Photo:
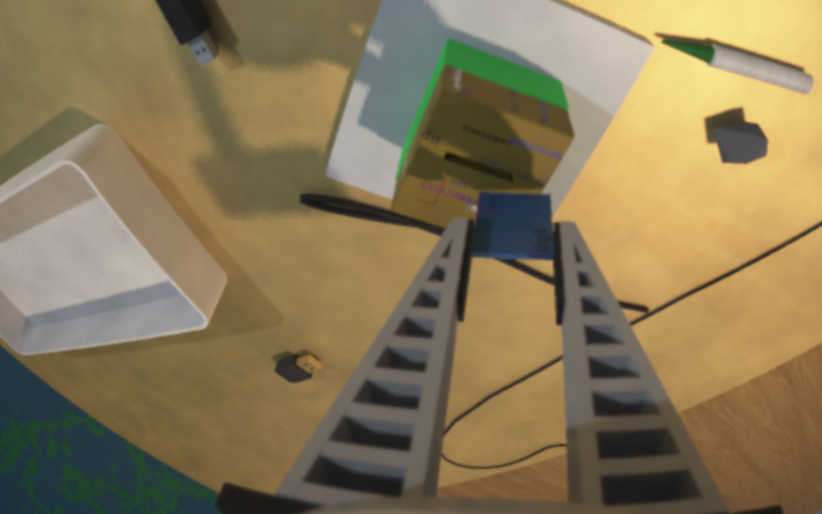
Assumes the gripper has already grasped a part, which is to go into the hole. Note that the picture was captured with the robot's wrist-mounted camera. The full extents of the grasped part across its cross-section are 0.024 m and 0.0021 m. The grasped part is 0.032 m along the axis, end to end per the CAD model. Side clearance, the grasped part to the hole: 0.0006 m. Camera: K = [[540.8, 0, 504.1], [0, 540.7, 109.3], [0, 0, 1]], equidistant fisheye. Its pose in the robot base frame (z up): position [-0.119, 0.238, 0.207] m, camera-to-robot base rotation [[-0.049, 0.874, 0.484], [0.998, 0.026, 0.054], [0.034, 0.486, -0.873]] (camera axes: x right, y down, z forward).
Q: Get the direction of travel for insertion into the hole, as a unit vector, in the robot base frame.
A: [0.00, 0.00, -1.00]
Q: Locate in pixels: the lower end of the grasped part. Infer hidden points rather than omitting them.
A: x=514, y=195
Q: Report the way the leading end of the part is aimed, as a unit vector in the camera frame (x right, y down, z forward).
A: [0.04, -0.42, 0.91]
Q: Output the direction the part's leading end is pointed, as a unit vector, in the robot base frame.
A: [0.07, 0.07, -0.99]
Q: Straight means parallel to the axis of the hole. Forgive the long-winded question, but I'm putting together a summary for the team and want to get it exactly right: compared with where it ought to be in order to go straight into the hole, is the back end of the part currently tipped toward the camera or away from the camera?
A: Toward
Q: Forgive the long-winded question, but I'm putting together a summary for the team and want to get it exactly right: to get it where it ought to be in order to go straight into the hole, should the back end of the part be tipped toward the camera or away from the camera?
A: Away
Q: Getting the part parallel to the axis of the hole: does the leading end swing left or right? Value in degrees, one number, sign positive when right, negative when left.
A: -4
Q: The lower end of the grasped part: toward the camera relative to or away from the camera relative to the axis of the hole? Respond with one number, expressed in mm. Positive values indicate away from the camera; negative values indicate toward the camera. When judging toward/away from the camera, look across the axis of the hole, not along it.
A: 9.9
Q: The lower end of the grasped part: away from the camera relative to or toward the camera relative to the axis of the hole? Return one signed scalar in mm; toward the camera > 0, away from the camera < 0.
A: -9.9
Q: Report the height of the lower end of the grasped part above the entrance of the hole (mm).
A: 3.1
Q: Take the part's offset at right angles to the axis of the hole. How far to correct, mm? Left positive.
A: 11.2 mm
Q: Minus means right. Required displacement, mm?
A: 11.2 mm
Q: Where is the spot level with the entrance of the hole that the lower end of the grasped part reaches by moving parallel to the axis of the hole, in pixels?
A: x=514, y=189
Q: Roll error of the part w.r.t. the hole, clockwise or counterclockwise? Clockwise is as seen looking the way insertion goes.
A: counterclockwise
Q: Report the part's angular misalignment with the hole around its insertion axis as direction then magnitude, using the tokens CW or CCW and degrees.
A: CCW 23
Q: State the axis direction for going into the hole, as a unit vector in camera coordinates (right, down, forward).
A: [-0.03, -0.49, 0.87]
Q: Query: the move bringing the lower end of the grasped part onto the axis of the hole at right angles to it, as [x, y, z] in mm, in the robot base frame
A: [-9.1, -11.9, 0.0]
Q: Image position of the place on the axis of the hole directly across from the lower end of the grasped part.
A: x=480, y=172
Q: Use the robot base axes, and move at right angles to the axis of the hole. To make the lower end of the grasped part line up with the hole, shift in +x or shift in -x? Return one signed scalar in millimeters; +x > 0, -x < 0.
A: -9.1
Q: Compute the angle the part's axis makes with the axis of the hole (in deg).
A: 6
